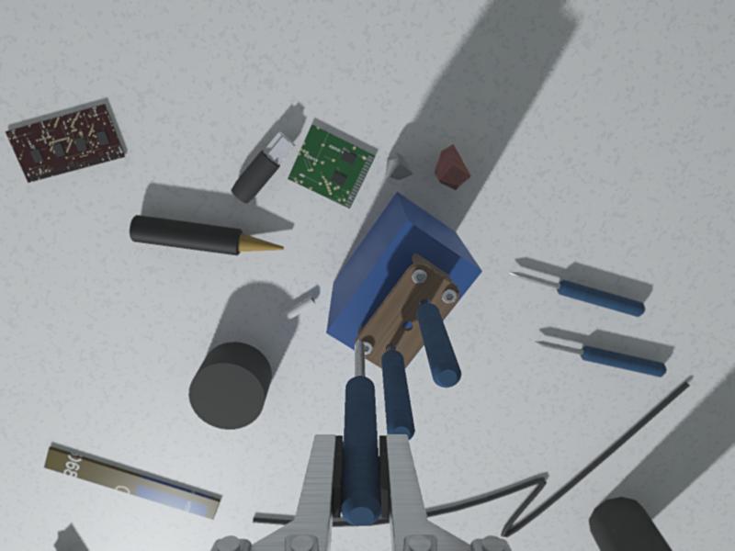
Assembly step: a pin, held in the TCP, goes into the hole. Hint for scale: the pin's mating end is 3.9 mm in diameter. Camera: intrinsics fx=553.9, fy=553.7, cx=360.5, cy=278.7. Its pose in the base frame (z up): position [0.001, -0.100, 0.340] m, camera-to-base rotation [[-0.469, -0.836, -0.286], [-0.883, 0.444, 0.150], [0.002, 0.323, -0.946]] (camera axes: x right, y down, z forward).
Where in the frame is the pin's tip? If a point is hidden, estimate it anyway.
[359, 339]
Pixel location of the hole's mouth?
[407, 326]
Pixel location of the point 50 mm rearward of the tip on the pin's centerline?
[360, 413]
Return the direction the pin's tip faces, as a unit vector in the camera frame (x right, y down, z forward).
[-0.01, -0.37, 0.93]
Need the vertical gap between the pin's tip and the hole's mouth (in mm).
34.0 mm
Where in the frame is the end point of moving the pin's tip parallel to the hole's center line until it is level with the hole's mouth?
[359, 307]
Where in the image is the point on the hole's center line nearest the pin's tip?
[414, 359]
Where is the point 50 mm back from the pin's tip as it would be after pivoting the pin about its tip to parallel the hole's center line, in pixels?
[359, 406]
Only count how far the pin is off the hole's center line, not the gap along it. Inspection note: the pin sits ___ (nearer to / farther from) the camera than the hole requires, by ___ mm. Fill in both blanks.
Nearer to, 11.7 mm
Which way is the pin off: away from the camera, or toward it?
toward
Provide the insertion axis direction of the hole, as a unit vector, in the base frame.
[0.00, 0.00, -1.00]
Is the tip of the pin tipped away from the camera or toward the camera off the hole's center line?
toward
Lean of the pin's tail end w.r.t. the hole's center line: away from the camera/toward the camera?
away
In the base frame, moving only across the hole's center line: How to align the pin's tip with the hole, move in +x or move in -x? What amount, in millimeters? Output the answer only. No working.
-x, 18.7 mm
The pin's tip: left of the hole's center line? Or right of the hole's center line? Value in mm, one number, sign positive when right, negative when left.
-21.2
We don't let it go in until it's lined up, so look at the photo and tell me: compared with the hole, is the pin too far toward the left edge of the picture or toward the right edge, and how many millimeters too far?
Toward the left edge, 21.2 mm
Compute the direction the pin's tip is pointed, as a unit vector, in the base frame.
[0.05, -0.02, -1.00]
